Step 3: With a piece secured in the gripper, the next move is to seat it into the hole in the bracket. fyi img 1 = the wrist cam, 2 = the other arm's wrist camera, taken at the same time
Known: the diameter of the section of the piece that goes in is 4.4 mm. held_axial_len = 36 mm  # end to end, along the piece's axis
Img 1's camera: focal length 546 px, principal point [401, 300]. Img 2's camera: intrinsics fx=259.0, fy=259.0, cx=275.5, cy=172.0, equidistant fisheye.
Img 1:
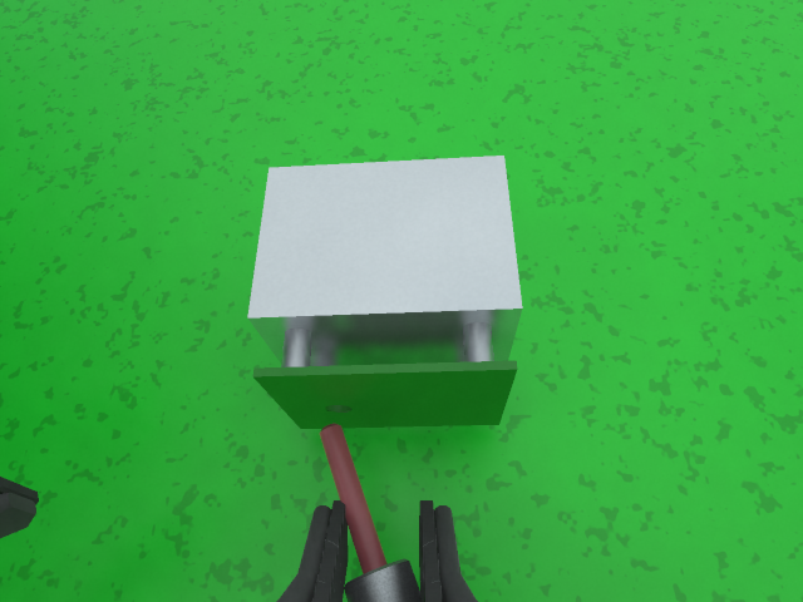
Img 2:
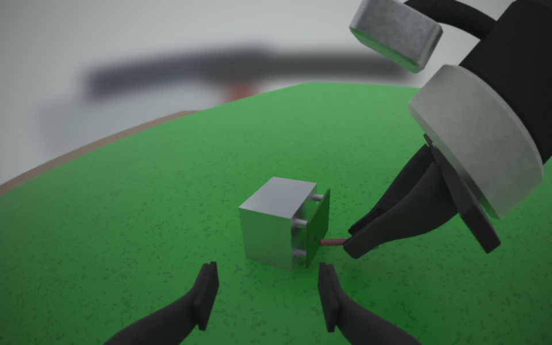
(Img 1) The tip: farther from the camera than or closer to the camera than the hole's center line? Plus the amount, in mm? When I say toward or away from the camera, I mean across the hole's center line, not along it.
0.5 mm farther

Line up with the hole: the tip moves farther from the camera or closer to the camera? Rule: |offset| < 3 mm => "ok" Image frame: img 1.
ok

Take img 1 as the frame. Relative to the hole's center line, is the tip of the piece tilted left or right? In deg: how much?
20° left

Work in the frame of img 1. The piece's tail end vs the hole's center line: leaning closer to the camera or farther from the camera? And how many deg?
5° closer
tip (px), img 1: [329, 426]
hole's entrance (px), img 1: [338, 409]
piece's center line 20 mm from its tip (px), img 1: [363, 531]
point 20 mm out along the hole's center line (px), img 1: [332, 518]
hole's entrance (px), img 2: [314, 239]
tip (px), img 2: [319, 242]
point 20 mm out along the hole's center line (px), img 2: [346, 246]
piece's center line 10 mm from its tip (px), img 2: [336, 242]
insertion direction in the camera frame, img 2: [-0.90, -0.13, 0.42]
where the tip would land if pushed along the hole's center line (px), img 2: [313, 241]
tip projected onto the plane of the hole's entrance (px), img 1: [330, 409]

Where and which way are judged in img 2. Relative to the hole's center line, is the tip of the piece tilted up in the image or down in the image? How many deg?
14° down

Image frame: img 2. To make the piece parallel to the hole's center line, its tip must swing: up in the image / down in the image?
up
